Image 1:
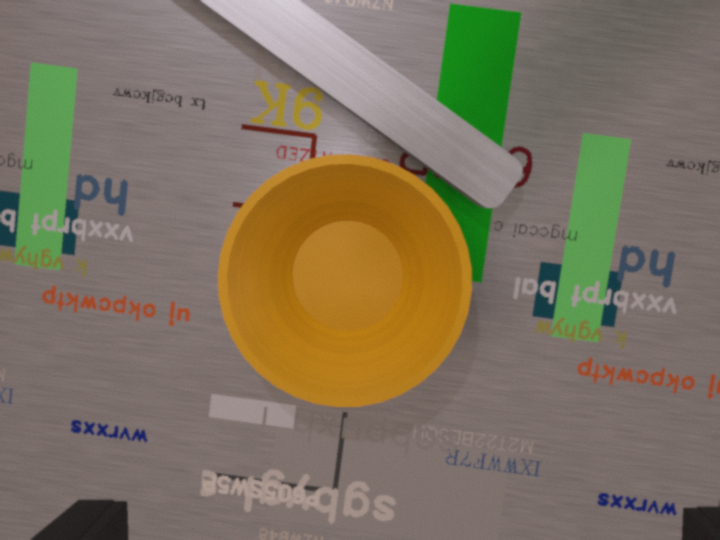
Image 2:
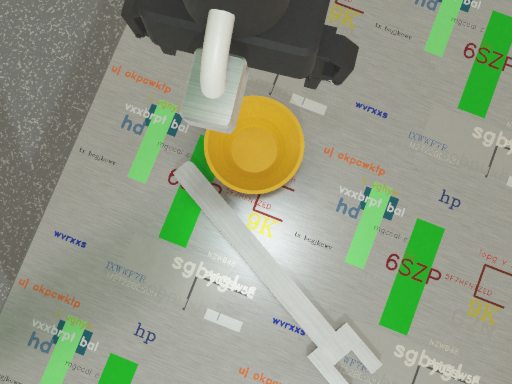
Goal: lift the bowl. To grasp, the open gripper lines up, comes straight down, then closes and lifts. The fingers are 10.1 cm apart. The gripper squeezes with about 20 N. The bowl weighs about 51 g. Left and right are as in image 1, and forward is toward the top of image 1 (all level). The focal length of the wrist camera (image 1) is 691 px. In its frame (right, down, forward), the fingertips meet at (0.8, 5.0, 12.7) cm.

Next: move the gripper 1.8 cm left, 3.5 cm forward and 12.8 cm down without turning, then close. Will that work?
No.
